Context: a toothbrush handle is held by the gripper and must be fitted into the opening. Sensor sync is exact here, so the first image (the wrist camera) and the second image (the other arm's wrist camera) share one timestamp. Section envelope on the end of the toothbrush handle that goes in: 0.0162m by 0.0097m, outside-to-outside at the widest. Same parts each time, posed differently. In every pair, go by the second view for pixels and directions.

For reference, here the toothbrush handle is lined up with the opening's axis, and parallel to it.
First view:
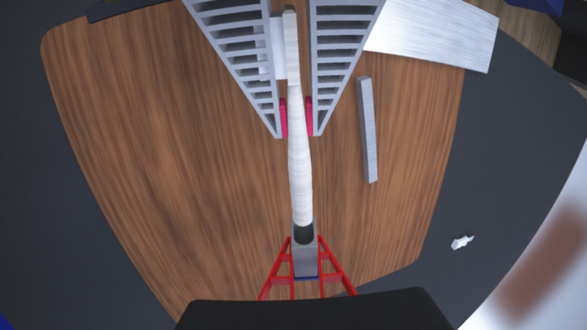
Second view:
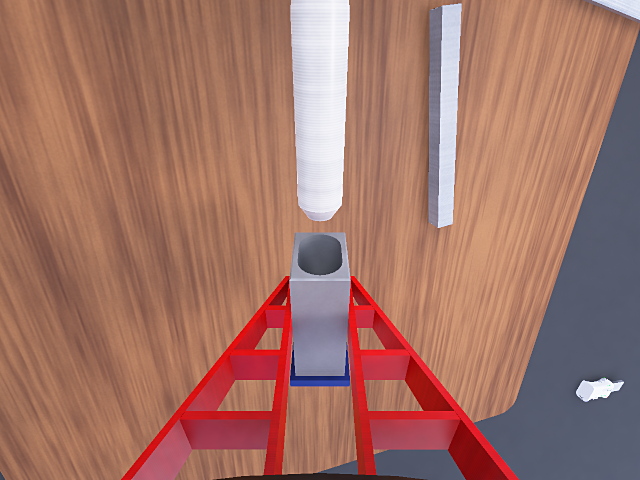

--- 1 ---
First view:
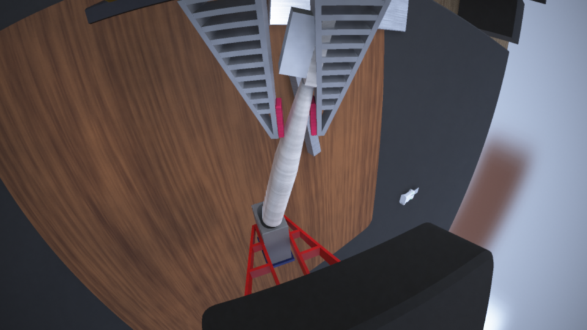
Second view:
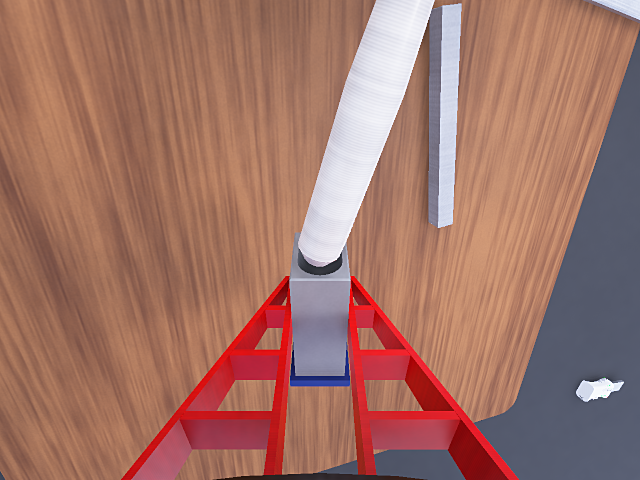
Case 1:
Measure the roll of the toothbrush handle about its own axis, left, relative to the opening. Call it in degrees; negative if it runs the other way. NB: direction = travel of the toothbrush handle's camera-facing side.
18

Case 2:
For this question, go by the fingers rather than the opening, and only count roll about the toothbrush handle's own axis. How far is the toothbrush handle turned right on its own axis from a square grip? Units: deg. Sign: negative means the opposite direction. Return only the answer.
2

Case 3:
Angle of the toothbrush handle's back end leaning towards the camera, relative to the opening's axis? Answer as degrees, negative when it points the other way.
2

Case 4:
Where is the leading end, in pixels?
(318, 253)

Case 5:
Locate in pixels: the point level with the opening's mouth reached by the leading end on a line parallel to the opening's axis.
(318, 264)

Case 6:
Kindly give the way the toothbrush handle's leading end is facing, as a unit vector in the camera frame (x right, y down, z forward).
[-0.27, 0.79, 0.56]

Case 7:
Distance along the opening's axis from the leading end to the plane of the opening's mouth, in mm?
3.1 mm
